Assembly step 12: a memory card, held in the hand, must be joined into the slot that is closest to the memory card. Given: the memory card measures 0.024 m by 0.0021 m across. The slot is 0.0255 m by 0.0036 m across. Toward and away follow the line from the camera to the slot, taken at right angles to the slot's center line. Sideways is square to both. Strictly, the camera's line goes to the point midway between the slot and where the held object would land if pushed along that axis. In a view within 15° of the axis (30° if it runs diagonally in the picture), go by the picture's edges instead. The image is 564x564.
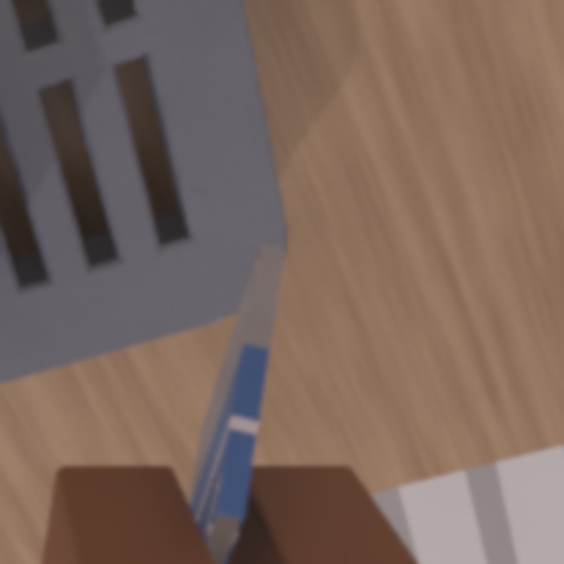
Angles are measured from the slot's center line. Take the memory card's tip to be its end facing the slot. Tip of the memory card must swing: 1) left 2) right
1

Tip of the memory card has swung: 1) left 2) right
2

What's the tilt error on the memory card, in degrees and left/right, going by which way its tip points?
21° right

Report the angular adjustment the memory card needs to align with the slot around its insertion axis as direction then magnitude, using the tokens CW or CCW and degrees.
CCW 22

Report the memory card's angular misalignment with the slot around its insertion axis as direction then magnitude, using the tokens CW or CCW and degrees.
CW 22

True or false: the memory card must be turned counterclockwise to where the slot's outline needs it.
True
